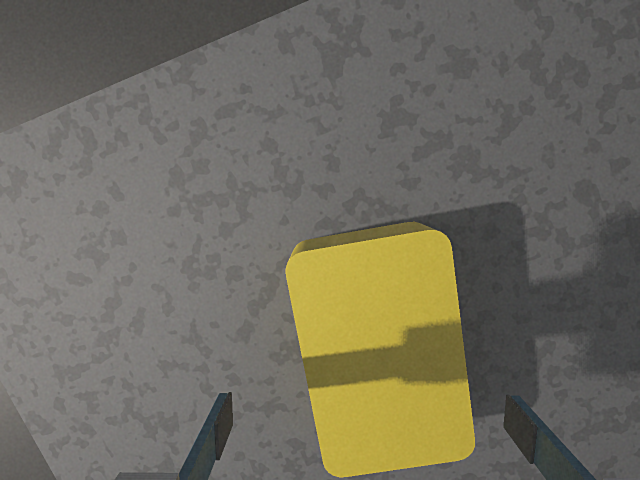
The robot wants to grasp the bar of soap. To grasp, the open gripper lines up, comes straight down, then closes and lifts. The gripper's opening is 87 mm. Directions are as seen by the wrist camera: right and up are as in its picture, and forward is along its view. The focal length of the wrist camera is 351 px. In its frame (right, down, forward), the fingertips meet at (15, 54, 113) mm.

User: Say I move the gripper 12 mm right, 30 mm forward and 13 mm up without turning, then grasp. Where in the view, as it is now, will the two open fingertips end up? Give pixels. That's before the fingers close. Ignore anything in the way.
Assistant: (280, 341) and (494, 342)

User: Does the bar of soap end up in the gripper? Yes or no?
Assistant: Yes

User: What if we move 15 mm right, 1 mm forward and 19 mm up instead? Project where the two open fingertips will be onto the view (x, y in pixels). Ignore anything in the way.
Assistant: (278, 348) and (548, 349)
